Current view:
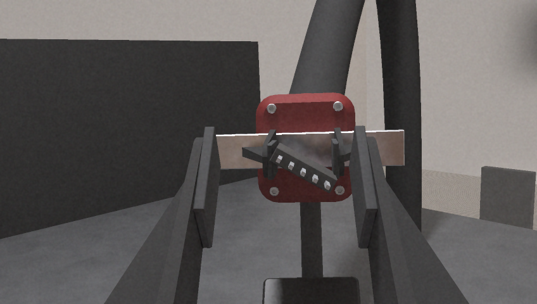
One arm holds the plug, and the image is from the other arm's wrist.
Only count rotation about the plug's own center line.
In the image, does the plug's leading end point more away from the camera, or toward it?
toward
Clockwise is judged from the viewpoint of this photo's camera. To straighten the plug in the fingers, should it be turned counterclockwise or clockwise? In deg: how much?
30.1 degrees counterclockwise
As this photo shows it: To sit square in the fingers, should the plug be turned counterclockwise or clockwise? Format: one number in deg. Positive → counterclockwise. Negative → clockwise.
30.1
